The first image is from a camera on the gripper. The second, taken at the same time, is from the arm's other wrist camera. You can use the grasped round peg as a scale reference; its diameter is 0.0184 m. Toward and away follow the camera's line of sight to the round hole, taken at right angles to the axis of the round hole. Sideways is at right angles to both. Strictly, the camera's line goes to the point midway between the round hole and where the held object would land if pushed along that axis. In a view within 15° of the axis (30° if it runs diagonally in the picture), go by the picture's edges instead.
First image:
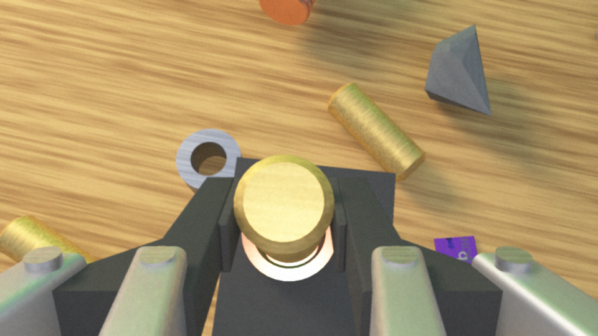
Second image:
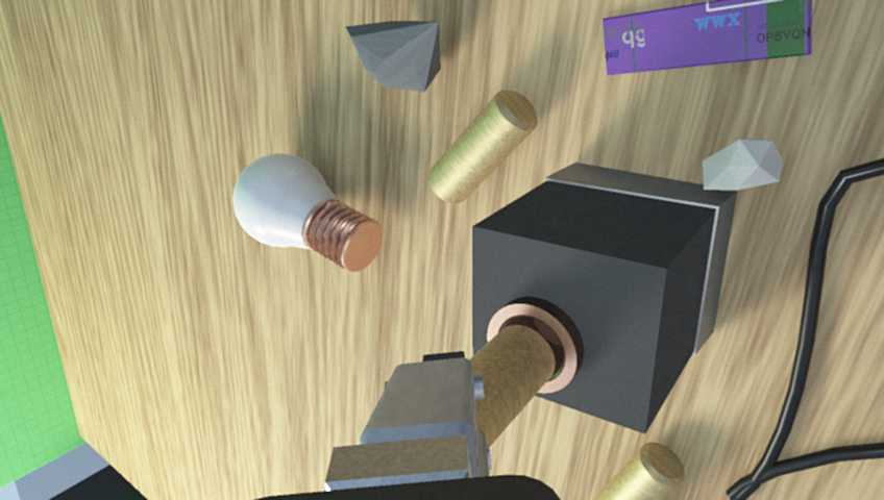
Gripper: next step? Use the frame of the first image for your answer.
It's lined up and straight, so guide it straight in.
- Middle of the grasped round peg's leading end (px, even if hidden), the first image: (289, 230)
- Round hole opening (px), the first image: (289, 231)
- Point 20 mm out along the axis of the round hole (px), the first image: (288, 223)
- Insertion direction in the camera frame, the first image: [-0.01, 0.24, 0.97]
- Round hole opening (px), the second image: (530, 349)
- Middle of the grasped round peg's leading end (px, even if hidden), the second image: (527, 352)
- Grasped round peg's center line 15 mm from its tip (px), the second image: (500, 378)
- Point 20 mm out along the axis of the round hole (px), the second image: (494, 385)
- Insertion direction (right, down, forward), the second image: [0.55, -0.36, 0.75]
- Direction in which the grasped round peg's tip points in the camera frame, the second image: [0.55, -0.36, 0.75]
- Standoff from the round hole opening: 1.7 mm
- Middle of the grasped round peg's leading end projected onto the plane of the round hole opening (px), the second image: (530, 349)
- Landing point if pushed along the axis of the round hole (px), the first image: (289, 231)
